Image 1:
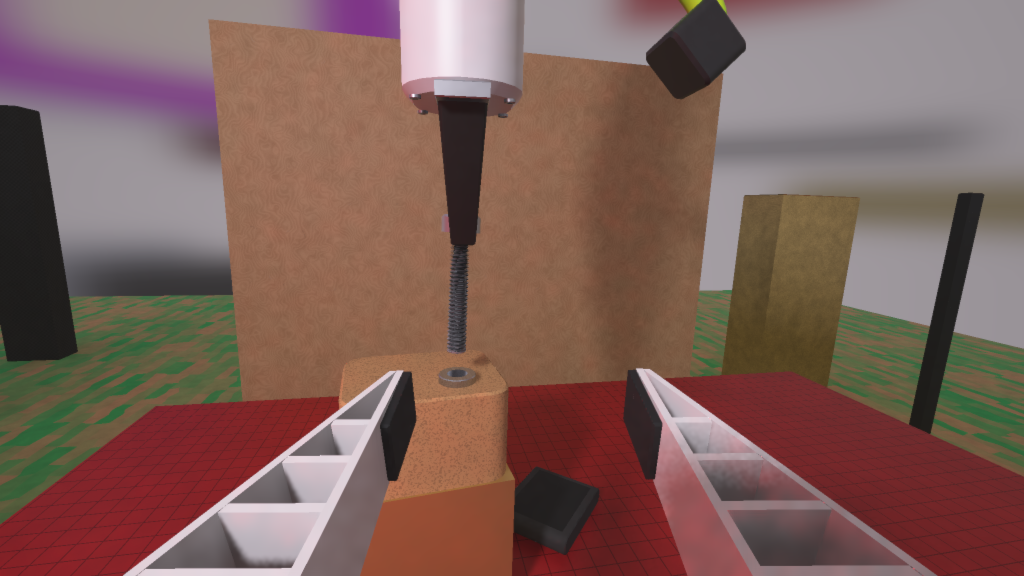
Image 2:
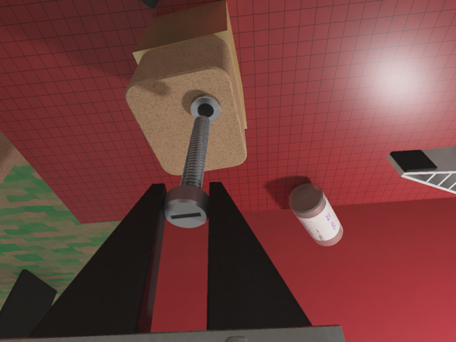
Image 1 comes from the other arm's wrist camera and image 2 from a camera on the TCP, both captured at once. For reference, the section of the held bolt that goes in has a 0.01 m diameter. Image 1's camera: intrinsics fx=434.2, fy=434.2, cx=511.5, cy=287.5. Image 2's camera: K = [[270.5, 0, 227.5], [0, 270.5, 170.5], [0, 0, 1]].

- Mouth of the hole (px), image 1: (457, 373)
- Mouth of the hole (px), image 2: (205, 110)
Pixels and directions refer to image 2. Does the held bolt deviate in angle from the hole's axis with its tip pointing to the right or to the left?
Right
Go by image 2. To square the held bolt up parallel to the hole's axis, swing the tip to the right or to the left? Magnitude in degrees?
Left, 3°
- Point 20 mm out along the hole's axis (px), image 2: (204, 130)
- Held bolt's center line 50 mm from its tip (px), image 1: (460, 252)
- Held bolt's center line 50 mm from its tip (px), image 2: (191, 183)
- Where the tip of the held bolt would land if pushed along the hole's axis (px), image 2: (203, 111)
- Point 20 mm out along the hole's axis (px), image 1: (457, 335)
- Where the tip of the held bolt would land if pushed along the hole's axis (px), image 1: (456, 372)
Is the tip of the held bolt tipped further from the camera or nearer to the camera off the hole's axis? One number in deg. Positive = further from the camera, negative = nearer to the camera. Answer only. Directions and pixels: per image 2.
1
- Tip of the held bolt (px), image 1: (456, 351)
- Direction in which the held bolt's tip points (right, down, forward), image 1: [-0.05, 0.99, 0.13]
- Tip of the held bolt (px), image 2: (202, 122)
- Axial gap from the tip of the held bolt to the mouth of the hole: 11.3 mm
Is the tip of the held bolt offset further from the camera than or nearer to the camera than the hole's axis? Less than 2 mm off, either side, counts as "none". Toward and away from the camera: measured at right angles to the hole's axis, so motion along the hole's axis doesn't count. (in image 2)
none
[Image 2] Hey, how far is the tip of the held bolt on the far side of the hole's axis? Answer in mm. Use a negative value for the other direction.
0.7
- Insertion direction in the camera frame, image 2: [-0.02, -0.71, 0.70]
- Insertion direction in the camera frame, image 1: [-0.03, 0.98, 0.18]
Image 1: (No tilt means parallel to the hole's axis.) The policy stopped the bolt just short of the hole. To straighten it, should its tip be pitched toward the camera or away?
Its tip should be pitched away from the camera.
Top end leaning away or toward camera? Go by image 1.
away
